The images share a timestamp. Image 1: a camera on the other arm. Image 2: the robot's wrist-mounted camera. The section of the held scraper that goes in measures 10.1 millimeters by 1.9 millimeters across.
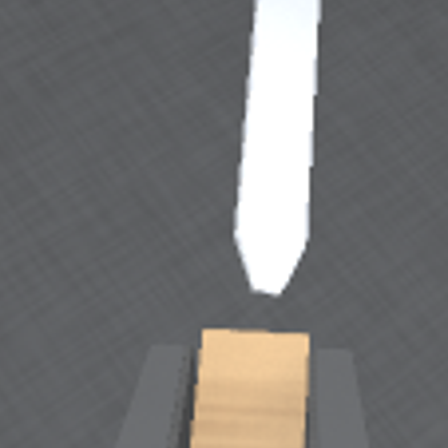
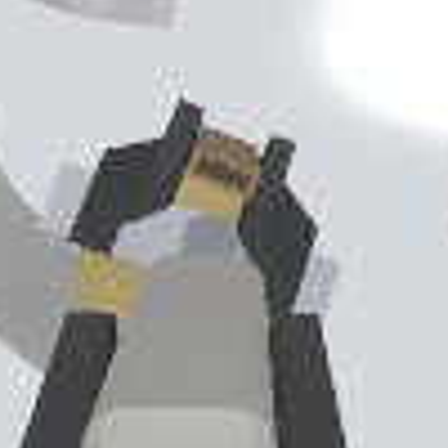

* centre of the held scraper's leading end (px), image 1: (266, 291)
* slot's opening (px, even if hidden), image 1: (257, 339)
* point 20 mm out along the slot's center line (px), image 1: (268, 218)
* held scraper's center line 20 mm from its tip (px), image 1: (275, 167)
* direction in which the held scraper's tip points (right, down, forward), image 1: [-0.06, 0.92, -0.40]
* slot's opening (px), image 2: (222, 173)
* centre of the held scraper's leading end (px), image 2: (213, 216)
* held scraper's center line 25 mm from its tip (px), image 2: (210, 243)
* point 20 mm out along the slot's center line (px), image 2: (221, 190)
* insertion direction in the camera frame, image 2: [-0.03, -0.25, 0.97]
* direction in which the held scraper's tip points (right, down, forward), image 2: [-0.02, -0.25, 0.97]
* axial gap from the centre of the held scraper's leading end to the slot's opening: 3.8 mm
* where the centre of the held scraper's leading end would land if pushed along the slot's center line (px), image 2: (214, 212)
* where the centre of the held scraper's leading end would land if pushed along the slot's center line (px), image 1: (264, 317)

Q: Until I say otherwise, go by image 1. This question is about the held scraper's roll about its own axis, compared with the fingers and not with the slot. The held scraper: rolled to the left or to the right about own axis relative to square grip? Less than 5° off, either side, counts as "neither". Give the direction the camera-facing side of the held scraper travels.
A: neither

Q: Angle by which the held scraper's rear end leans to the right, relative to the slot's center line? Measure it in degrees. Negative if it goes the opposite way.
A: 0

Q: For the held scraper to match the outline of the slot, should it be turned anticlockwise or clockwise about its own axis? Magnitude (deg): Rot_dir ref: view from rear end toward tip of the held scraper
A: 21° clockwise

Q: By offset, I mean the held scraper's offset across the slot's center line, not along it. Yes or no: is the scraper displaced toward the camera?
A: Yes

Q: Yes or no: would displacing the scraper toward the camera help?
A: No

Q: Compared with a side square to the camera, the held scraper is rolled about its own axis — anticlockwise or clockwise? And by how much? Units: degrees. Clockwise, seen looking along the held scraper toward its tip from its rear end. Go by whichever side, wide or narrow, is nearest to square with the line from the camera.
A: 17° anticlockwise
